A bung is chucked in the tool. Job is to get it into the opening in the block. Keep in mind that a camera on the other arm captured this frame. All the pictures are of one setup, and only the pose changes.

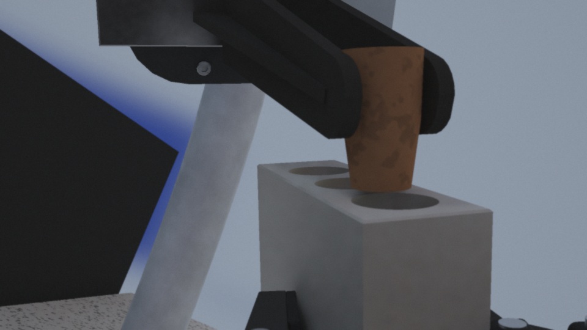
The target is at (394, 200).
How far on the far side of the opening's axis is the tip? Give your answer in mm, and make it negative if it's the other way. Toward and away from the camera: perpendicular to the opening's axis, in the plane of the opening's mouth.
6.0
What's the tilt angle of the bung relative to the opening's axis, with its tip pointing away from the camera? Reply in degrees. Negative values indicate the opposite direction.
0

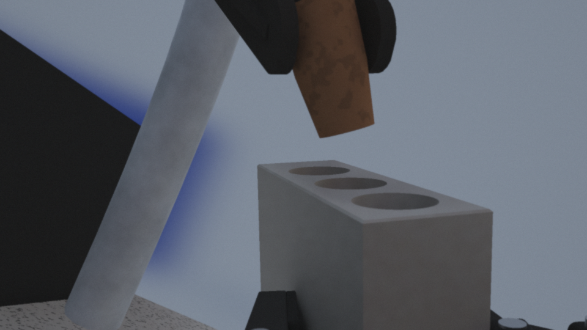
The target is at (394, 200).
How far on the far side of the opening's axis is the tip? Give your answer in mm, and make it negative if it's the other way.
11.8

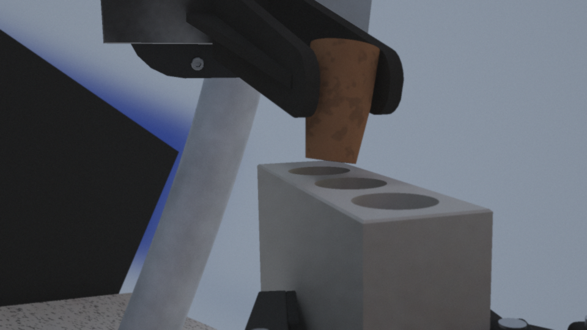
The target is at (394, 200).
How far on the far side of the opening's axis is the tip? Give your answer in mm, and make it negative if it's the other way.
24.0
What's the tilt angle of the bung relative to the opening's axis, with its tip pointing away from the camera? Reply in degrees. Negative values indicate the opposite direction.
-8
